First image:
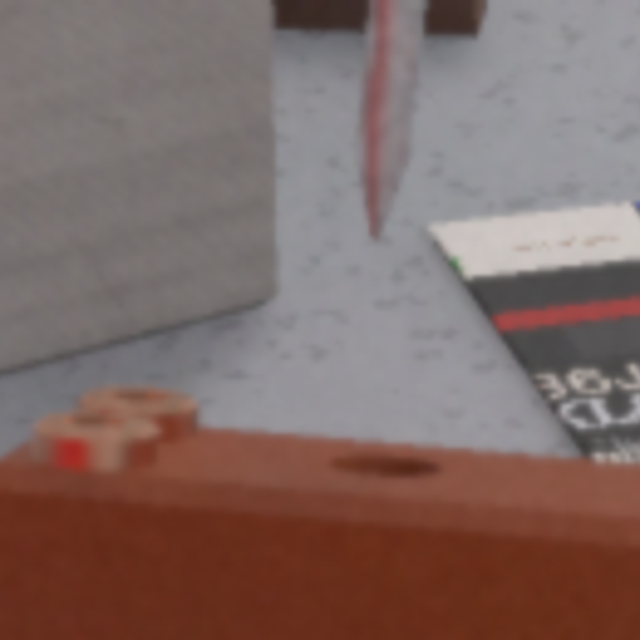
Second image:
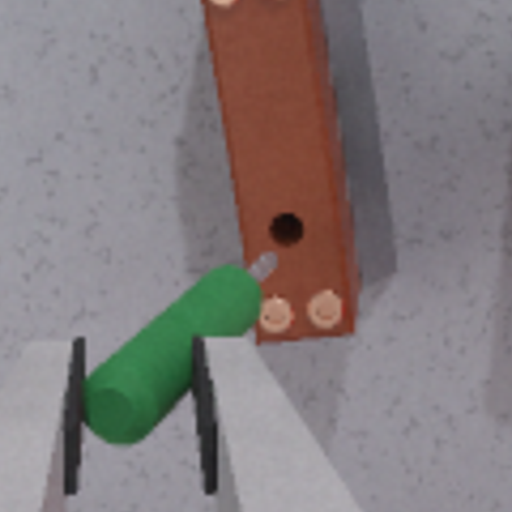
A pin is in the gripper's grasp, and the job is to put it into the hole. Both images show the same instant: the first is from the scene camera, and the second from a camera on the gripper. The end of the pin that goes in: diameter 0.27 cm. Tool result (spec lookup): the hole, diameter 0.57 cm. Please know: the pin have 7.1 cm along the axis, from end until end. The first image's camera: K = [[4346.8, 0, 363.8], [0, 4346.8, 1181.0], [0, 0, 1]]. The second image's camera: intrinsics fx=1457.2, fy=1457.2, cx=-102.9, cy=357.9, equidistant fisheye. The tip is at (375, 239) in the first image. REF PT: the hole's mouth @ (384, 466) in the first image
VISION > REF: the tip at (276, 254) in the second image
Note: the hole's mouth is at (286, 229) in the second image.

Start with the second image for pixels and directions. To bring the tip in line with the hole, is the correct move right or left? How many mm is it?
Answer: 0.7 mm right
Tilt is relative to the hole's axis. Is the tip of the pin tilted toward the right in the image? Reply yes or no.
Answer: yes
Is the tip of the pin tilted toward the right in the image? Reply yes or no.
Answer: yes
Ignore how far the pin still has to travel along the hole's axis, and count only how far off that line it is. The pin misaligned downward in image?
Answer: Yes
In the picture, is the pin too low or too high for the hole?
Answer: It's too low in the picture.
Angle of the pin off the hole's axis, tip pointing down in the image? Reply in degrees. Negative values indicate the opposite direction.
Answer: -2
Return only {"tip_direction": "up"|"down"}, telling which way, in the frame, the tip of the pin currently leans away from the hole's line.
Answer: {"tip_direction": "up"}
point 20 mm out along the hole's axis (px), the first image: (405, 56)
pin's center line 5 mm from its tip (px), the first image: (384, 136)
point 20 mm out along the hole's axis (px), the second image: (277, 260)
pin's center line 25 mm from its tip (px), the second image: (229, 299)
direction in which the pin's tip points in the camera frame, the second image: [0.49, -0.31, 0.81]
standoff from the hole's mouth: 11.0 mm
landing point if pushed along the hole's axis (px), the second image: (281, 237)
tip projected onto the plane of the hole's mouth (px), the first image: (364, 460)
